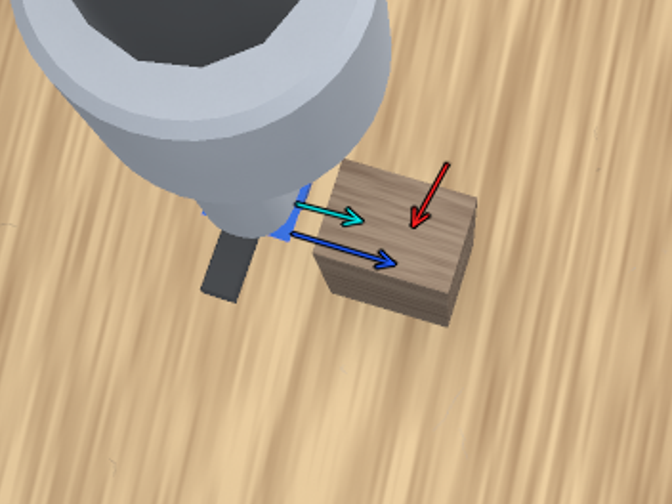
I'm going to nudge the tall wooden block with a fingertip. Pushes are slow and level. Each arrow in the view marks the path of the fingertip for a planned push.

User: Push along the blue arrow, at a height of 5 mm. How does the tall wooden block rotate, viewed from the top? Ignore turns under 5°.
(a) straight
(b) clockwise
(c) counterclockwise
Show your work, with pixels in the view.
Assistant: The push goes from (292, 233) to (393, 263).
In the view, it goes mostly right.
The center of mass is at (398, 248). Projected to the push's height, it's at (401, 266).
The push's line passes through the center of mass.
Pushing right, through the center of mass, slides it with almost no turn.
Answer: a
